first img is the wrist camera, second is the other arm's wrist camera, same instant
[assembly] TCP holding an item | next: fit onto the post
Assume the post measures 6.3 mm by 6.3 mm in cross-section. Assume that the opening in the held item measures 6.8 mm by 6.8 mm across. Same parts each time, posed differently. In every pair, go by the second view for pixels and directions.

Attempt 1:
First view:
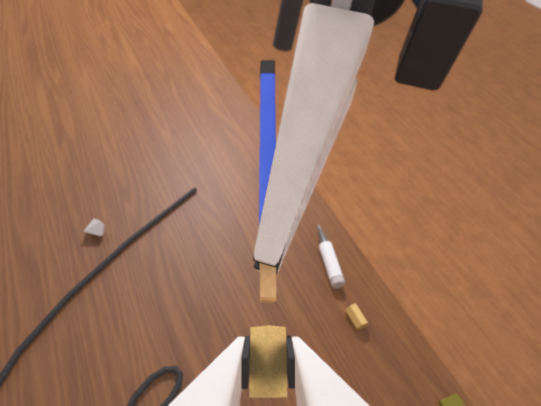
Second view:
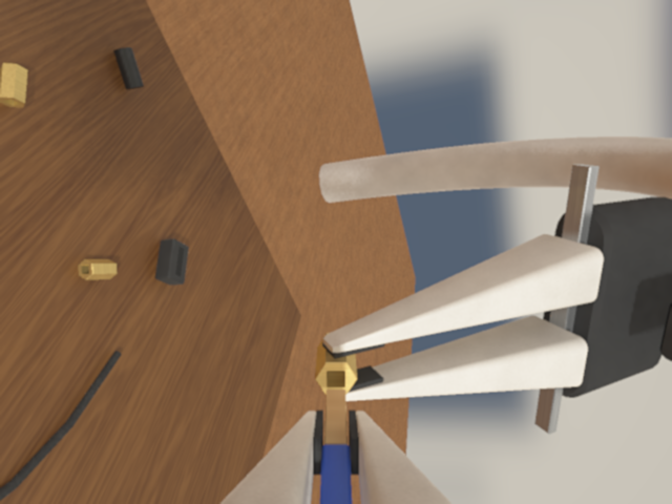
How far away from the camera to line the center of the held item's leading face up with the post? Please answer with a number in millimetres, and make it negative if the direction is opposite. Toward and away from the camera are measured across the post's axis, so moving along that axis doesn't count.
0
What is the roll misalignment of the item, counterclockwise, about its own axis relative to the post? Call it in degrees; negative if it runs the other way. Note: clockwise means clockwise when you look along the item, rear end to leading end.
0
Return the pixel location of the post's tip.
(335, 396)

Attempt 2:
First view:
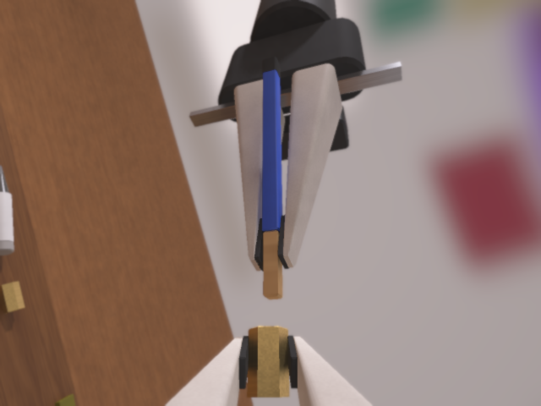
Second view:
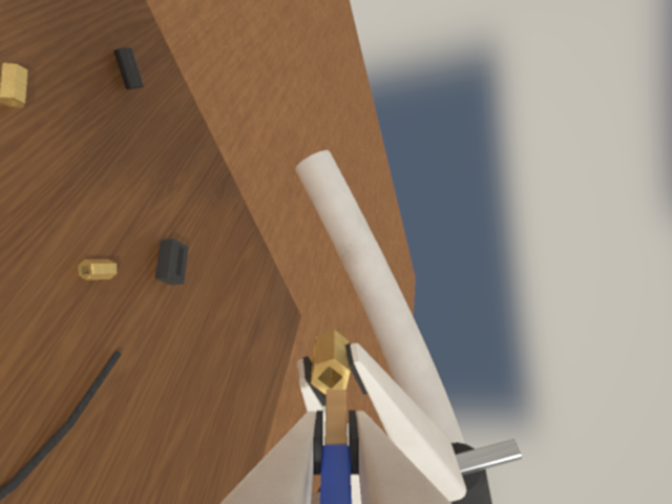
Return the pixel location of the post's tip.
(335, 396)

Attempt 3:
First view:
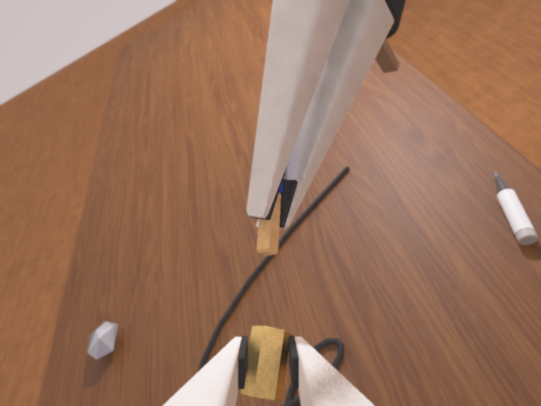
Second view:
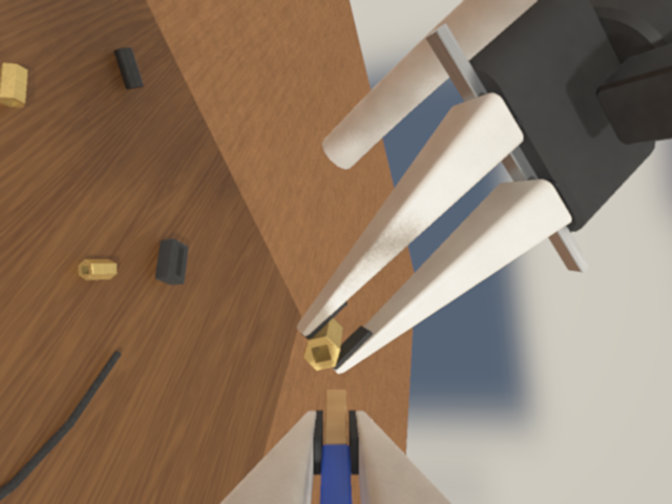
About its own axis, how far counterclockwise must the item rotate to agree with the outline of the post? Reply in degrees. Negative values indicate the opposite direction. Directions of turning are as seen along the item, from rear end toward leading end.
15
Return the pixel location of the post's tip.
(335, 396)

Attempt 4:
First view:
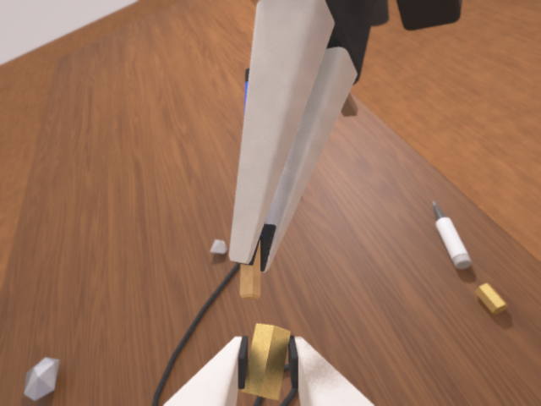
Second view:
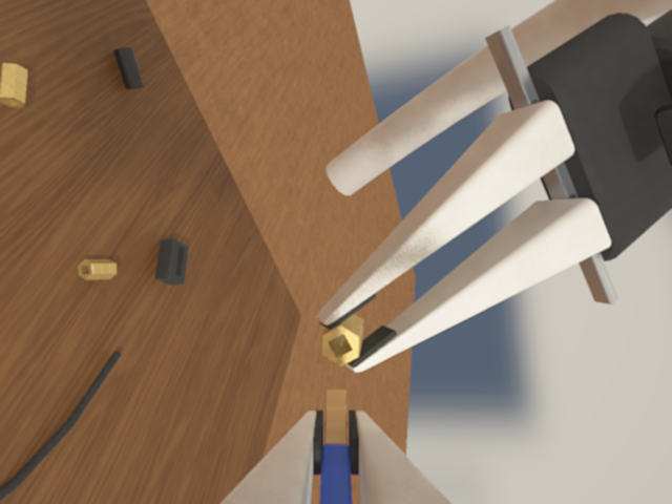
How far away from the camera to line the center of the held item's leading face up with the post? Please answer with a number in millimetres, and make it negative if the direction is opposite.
11
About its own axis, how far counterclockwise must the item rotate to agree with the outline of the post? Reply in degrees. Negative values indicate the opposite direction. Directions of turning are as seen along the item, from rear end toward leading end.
30
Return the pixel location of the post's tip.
(335, 396)

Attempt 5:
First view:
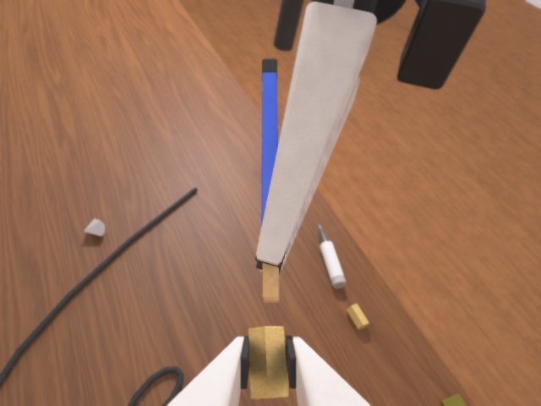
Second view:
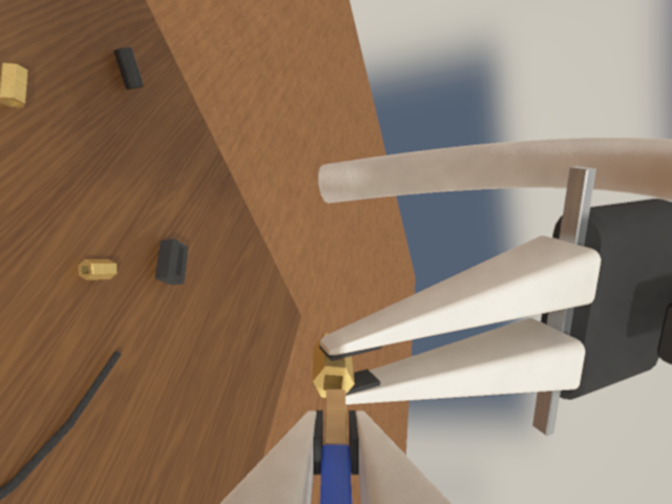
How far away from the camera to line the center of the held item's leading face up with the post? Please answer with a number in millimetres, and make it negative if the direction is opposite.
-1
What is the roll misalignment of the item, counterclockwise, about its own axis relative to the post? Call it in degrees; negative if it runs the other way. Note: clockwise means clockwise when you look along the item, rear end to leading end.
6
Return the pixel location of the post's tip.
(335, 396)
